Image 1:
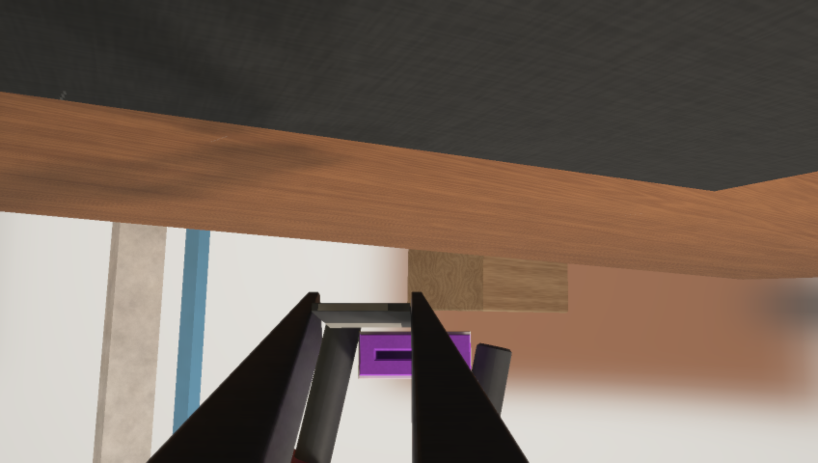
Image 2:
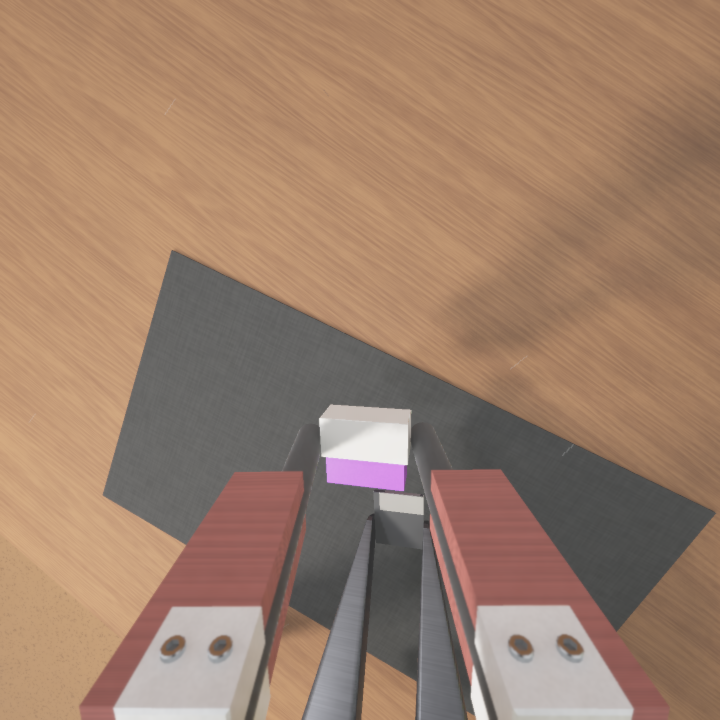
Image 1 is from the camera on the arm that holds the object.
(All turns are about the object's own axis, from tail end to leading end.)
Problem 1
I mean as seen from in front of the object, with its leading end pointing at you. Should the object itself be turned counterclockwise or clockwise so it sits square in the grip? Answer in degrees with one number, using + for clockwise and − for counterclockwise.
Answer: 0
